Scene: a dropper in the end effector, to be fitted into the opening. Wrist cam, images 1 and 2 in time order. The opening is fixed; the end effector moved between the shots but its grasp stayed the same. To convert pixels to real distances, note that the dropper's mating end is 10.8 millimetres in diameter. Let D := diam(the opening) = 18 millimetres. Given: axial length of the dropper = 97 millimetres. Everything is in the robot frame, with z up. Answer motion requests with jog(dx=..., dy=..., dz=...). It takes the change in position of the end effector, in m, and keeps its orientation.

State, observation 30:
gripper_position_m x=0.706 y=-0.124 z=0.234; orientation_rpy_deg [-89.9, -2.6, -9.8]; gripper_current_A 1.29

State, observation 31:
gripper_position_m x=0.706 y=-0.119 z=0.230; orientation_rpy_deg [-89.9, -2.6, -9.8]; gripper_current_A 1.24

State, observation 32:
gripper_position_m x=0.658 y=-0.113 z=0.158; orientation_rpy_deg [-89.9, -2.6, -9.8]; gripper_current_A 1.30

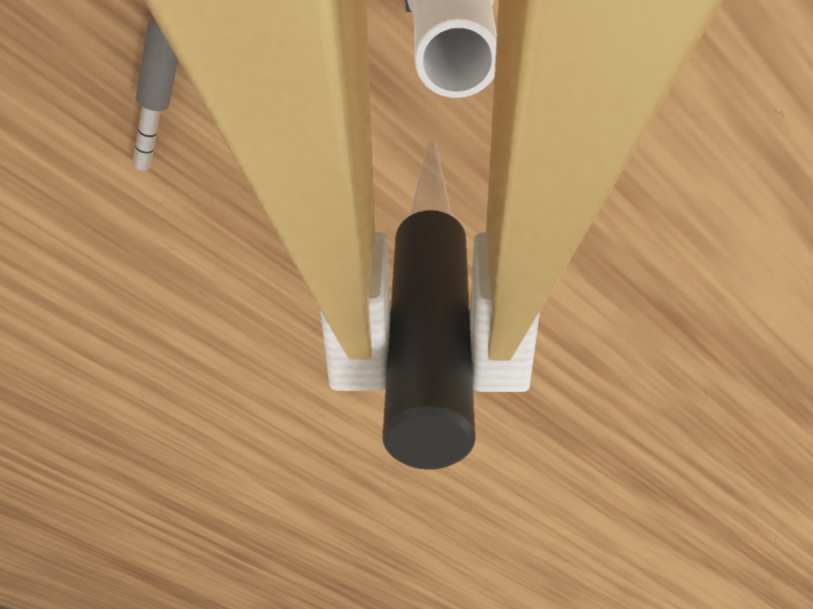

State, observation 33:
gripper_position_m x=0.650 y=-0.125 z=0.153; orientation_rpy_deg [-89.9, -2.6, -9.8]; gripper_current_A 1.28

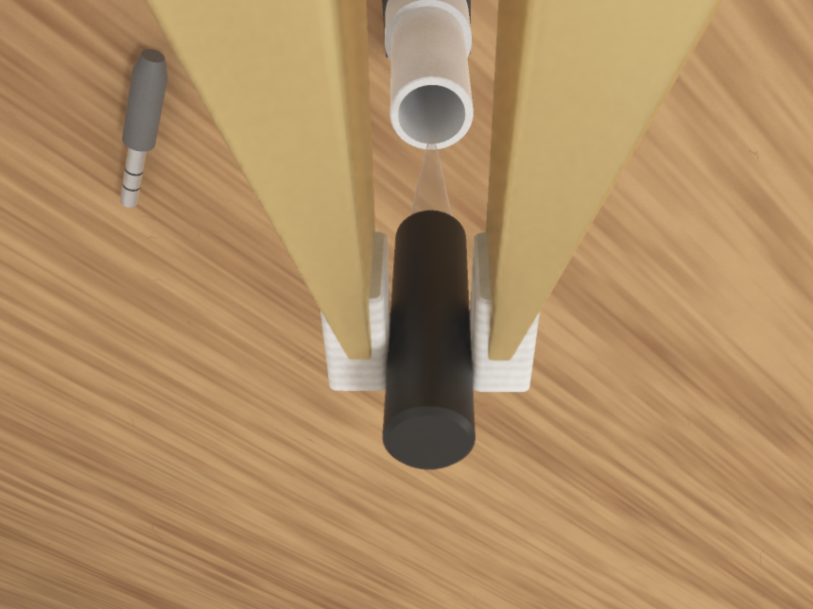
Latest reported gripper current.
1.28 A
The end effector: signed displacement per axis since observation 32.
x=-0.008 y=-0.012 z=-0.005
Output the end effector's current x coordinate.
0.650 m
